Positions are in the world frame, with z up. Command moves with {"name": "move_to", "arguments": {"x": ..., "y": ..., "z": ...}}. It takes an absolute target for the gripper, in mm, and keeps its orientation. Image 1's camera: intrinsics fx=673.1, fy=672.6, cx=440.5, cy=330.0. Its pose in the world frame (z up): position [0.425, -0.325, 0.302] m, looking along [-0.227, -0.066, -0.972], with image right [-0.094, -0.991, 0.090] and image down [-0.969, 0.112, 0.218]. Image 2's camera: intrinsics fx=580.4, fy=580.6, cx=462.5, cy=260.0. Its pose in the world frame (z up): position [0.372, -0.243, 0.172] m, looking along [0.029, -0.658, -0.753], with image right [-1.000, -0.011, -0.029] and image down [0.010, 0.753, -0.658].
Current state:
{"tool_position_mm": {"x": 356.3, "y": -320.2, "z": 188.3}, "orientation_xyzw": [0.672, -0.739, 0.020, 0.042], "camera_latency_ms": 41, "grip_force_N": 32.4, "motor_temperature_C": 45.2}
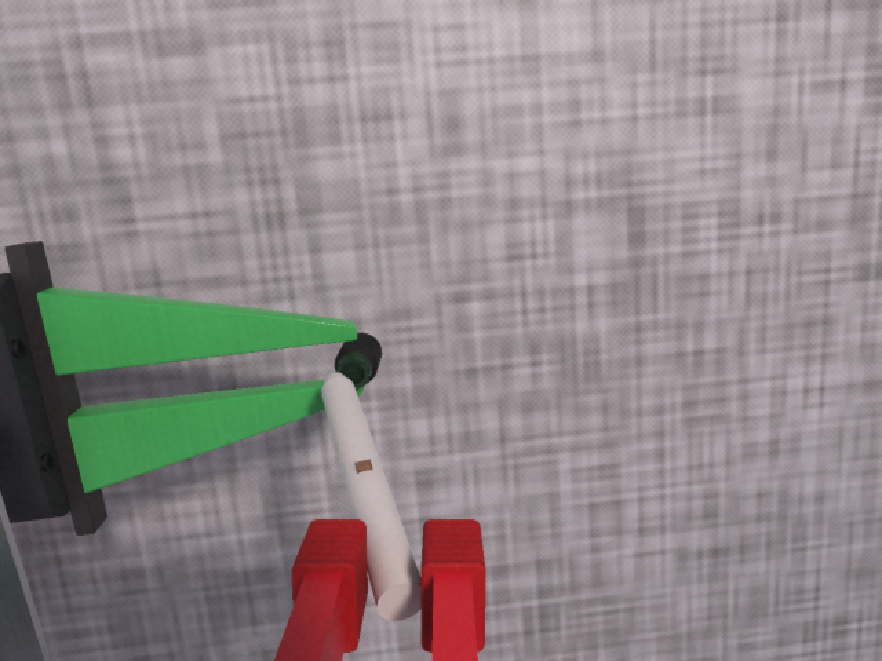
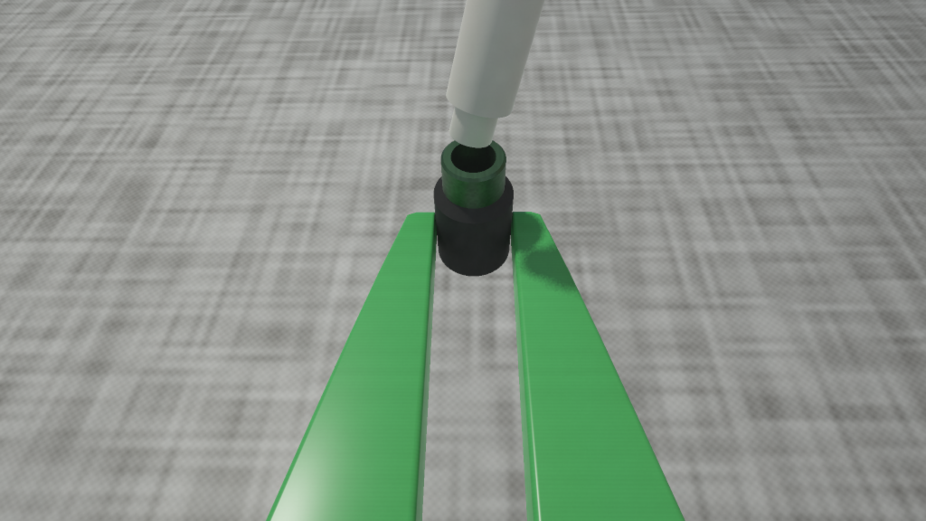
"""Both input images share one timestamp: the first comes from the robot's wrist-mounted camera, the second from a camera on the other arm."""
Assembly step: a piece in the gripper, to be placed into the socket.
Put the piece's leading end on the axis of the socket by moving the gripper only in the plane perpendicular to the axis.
{"name": "move_to", "arguments": {"x": 355.9, "y": -324.0, "z": 188.6}}
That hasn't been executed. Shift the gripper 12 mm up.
{"name": "move_to", "arguments": {"x": 356.3, "y": -320.2, "z": 200.3}}
